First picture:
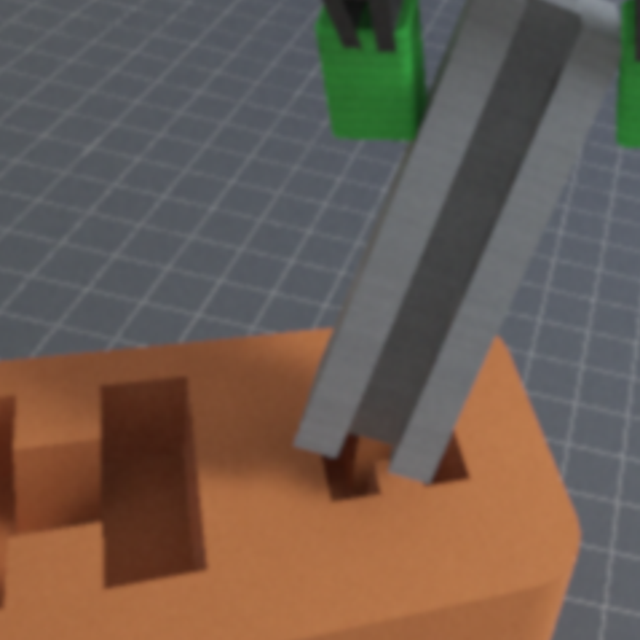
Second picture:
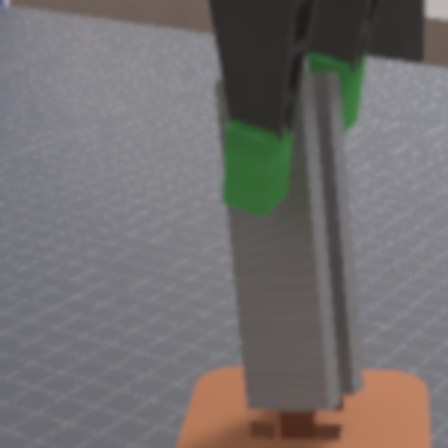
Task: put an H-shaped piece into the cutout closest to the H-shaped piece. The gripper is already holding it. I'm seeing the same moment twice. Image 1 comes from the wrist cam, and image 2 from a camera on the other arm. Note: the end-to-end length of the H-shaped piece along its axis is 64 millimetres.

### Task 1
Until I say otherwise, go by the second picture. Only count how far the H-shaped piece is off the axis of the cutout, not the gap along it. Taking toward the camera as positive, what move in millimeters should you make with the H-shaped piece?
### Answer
-4 mm
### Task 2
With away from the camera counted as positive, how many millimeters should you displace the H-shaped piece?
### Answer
4 mm
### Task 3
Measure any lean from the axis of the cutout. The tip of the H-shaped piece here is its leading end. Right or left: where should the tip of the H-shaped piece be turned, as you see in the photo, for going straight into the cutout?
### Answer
left
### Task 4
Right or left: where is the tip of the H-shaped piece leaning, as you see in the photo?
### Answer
right
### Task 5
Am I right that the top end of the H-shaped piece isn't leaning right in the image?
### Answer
Yes
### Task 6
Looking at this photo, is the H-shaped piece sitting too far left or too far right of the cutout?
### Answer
It's sitting too far right.
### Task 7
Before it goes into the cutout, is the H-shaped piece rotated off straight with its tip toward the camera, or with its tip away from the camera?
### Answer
It's rotated with its tip toward the camera.
